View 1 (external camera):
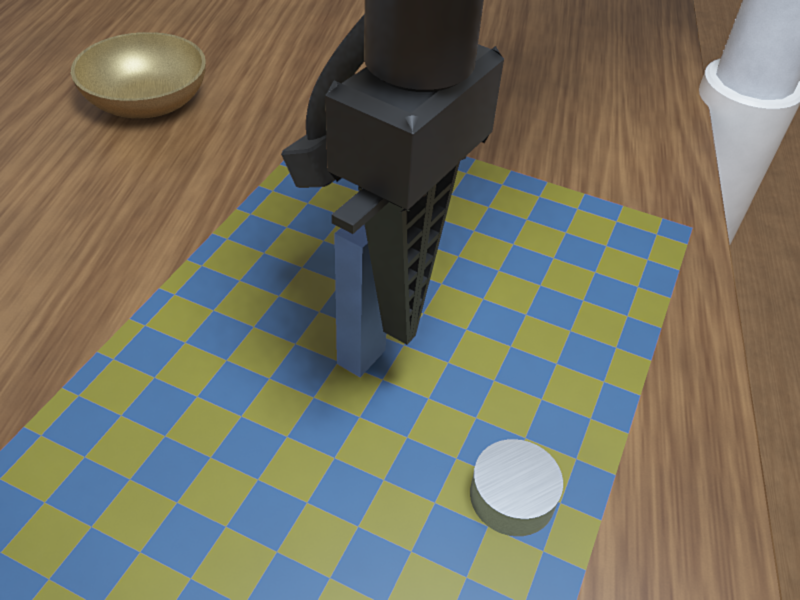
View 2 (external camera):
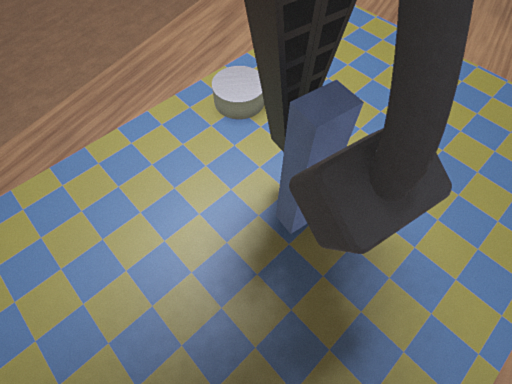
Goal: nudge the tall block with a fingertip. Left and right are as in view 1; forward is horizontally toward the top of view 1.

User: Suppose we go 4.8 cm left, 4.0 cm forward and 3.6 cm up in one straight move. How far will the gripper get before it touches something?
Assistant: About 1.3 cm
